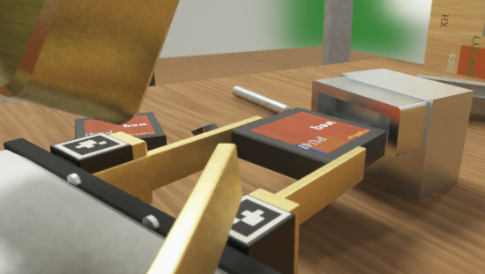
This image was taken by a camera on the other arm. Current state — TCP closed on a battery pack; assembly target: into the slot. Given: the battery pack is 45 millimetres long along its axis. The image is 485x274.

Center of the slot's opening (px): (350, 115)
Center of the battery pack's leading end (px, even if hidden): (339, 129)
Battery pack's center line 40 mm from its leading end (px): (285, 155)
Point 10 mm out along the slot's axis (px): (335, 119)
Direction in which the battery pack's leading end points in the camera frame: [0.53, -0.27, 0.80]
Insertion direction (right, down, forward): [0.73, -0.19, 0.66]
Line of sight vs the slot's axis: 48 deg
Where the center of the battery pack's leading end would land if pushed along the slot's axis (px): (355, 125)
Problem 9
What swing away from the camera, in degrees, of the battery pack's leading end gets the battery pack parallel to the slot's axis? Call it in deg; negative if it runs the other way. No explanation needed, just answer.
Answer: -13
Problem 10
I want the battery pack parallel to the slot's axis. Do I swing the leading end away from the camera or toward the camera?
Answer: Toward
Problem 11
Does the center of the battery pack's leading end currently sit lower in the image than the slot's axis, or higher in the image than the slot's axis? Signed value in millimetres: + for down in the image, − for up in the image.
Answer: 5
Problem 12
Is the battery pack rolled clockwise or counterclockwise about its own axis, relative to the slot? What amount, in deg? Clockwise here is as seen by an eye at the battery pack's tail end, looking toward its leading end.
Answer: Clockwise, 1 deg
